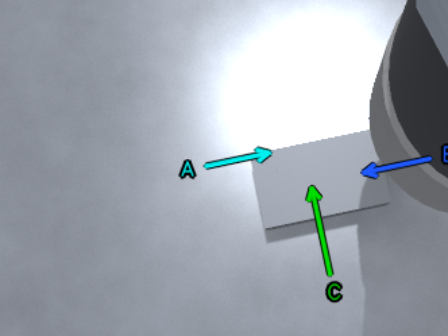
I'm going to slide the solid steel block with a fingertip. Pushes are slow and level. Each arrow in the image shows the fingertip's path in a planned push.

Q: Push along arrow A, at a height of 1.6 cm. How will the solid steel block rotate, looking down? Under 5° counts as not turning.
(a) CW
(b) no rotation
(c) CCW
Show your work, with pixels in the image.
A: The push goes from (206, 166) to (268, 152).
In the image, it goes mostly right.
The center of mass is at (320, 180).
The push's line passes above the center of mass.
Pushing right, above the center of mass, turns it clockwise.
Answer: a
